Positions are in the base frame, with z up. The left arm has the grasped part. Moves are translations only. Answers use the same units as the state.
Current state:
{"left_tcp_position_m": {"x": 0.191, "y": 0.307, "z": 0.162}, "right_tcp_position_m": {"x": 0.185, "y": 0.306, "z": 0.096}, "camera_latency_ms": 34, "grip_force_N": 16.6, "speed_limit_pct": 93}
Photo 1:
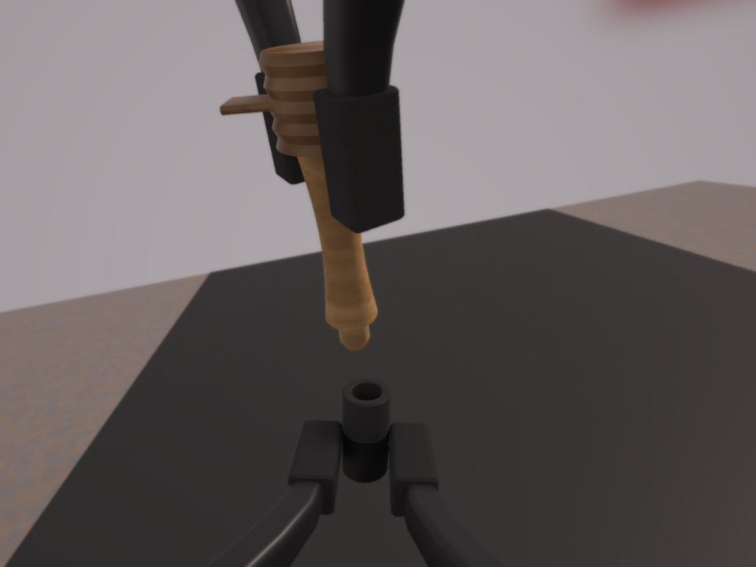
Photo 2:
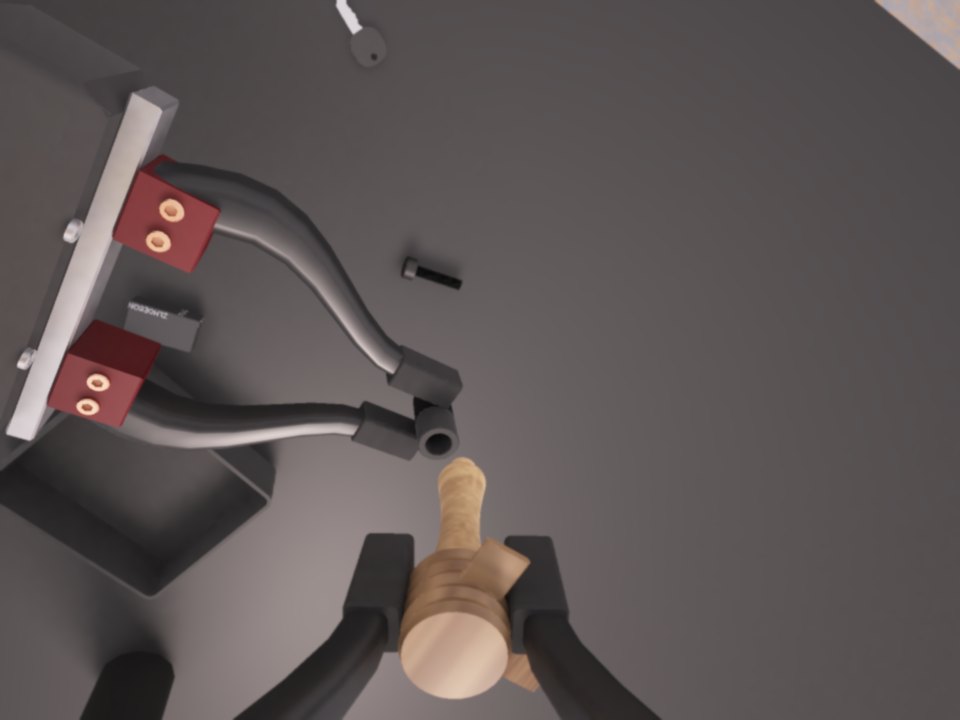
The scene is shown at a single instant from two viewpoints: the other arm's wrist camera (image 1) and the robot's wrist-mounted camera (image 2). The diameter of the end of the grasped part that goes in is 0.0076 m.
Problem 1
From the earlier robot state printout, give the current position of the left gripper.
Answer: {"x": 0.191, "y": 0.307, "z": 0.162}
